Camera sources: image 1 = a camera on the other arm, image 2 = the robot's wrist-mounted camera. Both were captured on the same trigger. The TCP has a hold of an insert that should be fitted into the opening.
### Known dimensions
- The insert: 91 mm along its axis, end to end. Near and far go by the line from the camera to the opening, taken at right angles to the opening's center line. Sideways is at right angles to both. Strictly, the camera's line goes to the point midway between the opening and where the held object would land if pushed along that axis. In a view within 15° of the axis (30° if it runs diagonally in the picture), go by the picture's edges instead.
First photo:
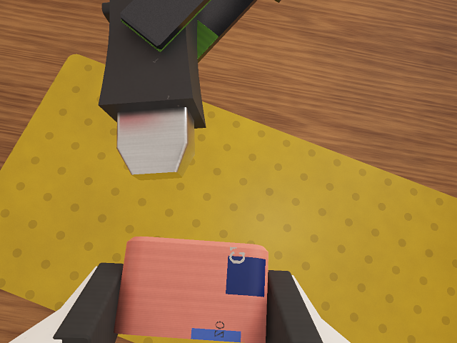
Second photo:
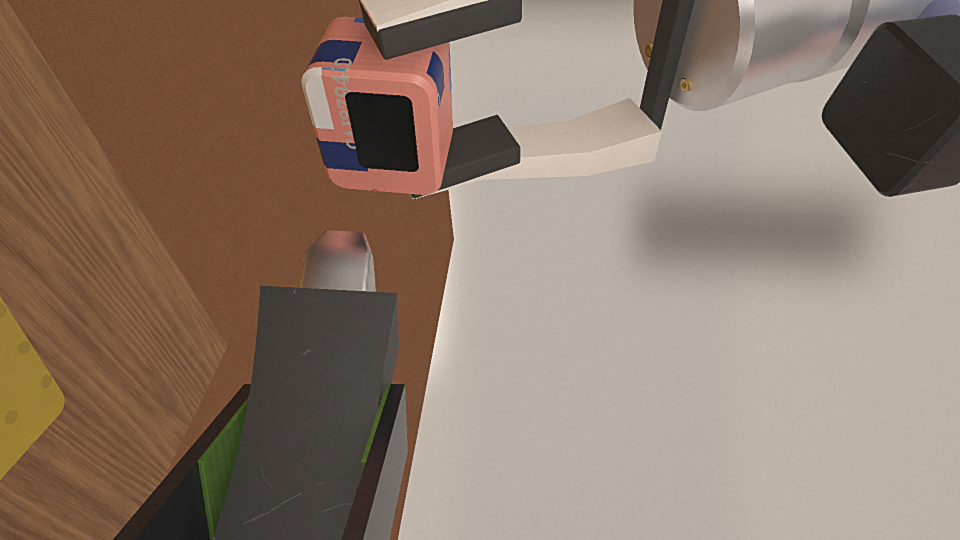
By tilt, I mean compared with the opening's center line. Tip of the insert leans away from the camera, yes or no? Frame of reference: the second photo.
No
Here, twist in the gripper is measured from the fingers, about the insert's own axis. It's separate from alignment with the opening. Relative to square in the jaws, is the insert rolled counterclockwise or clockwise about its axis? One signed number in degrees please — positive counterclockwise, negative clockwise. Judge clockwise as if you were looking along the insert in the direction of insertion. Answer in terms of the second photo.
-6
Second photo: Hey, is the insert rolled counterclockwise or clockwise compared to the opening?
Clockwise
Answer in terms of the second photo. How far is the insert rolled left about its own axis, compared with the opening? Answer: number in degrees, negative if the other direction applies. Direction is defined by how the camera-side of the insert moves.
-6
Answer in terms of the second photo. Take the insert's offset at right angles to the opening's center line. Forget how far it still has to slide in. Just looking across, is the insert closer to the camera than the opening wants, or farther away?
farther away
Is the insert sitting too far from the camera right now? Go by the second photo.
Yes
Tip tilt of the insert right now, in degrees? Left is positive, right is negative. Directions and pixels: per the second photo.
+8°
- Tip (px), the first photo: (157, 176)
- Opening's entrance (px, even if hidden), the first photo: (207, 247)
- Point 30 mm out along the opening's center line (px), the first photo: (214, 160)
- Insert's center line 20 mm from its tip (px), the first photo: (157, 123)
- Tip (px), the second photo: (347, 247)
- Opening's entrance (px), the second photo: (383, 134)
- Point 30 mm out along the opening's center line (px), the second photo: (357, 212)
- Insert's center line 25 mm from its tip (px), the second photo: (335, 328)
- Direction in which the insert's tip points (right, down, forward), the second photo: [0.00, -0.85, 0.52]
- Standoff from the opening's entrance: 25.3 mm
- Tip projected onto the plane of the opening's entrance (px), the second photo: (367, 185)
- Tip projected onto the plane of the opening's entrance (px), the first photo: (148, 246)
